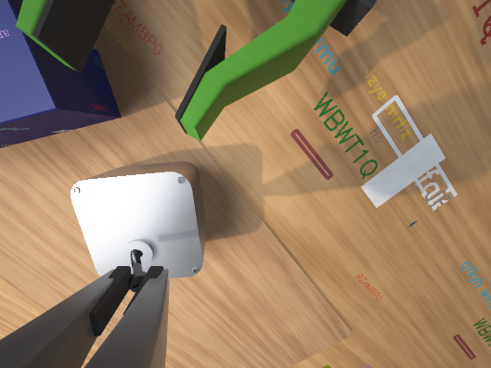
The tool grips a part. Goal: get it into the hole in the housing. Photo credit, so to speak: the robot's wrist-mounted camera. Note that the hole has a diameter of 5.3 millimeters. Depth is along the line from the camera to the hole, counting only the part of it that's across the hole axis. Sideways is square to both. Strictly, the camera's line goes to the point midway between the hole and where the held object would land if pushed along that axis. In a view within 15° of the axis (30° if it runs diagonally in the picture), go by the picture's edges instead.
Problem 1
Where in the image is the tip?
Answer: (134, 252)
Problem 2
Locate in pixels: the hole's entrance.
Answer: (138, 253)
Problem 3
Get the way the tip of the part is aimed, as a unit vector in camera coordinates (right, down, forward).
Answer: [-0.42, -0.30, 0.86]
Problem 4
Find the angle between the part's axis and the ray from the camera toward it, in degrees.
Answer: 28 deg
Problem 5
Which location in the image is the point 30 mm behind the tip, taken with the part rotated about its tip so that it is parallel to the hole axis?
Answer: (110, 287)
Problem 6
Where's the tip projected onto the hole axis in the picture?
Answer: (133, 262)
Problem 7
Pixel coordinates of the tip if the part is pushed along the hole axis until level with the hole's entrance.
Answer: (140, 244)
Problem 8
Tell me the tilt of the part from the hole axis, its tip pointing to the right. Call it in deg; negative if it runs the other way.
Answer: -19
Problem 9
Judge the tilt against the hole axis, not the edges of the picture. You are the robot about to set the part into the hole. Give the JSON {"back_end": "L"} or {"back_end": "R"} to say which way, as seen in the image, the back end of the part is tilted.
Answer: {"back_end": "R"}
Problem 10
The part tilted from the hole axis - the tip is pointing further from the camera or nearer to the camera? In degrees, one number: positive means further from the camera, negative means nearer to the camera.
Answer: 16
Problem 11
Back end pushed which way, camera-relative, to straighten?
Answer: Away from the camera.
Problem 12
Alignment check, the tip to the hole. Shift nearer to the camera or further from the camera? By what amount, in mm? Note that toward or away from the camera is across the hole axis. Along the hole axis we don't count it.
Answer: further, 6 mm
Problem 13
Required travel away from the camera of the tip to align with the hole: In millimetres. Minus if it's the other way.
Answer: 6
